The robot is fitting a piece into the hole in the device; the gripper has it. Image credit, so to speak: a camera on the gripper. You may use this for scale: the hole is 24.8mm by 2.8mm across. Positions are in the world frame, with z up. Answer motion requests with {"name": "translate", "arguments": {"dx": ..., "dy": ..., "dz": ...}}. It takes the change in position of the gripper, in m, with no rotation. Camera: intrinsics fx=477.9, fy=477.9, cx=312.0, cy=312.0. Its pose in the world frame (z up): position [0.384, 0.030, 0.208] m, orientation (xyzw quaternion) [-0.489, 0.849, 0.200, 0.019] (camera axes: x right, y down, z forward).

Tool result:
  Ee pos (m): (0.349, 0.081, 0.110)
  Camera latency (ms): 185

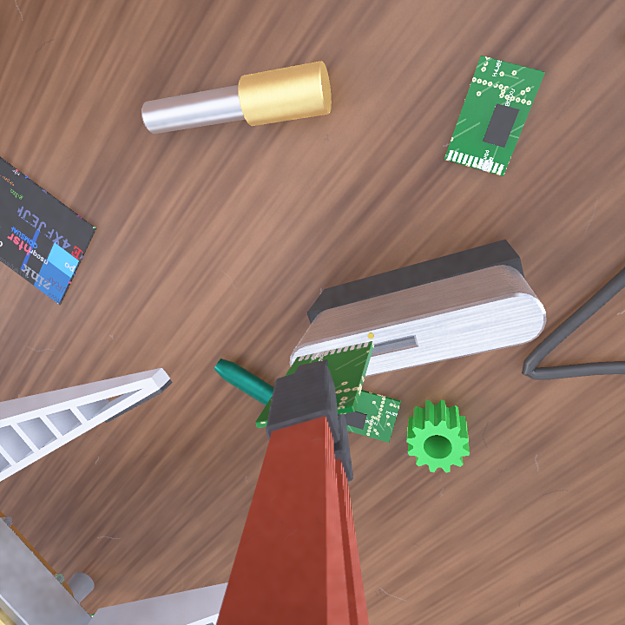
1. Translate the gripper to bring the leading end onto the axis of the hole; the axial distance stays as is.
{"name": "translate", "arguments": {"dx": -0.008, "dy": -0.008, "dz": 0.000}}
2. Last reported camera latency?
185 ms
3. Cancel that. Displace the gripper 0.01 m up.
{"name": "translate", "arguments": {"dx": 0.000, "dy": 0.000, "dz": 0.010}}
